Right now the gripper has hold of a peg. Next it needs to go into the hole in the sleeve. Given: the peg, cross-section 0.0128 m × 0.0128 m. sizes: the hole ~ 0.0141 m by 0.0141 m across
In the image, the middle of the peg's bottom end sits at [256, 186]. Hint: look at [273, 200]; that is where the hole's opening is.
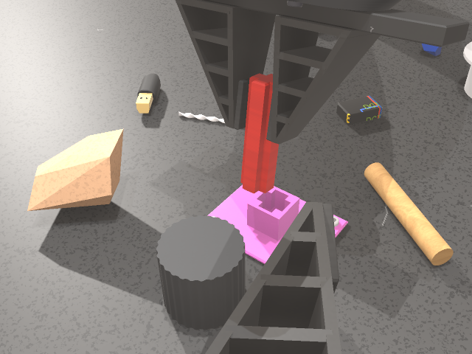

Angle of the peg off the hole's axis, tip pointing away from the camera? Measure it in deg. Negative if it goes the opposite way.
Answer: -10.3
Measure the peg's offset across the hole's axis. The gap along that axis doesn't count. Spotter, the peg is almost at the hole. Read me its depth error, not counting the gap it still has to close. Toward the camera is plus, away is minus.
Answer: +10 mm
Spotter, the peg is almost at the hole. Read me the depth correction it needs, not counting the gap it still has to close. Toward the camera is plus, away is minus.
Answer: -10 mm
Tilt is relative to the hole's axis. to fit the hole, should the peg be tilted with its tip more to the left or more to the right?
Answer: right
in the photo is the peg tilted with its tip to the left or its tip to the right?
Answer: left
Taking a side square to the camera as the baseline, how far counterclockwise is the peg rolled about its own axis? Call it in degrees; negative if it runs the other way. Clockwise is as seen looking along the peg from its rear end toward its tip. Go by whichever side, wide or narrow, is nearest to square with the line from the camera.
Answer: -31.8
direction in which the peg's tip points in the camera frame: [-0.07, 0.86, 0.50]
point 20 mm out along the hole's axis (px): [275, 167]
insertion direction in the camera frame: [0.01, 0.77, 0.64]
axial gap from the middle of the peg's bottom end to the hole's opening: 18 mm
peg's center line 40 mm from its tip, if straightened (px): [258, 106]
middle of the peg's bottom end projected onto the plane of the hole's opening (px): [256, 216]
